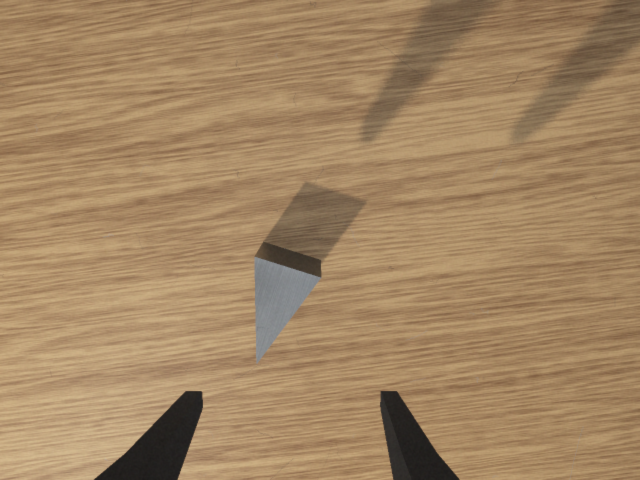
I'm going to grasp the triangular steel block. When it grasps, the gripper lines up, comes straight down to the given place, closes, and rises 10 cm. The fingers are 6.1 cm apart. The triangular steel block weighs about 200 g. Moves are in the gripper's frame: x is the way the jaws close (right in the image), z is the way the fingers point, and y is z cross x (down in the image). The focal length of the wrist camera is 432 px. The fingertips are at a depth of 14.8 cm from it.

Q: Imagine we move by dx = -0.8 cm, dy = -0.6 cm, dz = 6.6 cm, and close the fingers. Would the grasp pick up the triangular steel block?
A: Yes.

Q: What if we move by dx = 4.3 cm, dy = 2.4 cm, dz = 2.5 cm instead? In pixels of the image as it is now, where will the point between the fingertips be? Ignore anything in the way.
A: (399, 416)

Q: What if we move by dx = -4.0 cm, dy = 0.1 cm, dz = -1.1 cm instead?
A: (163, 419)
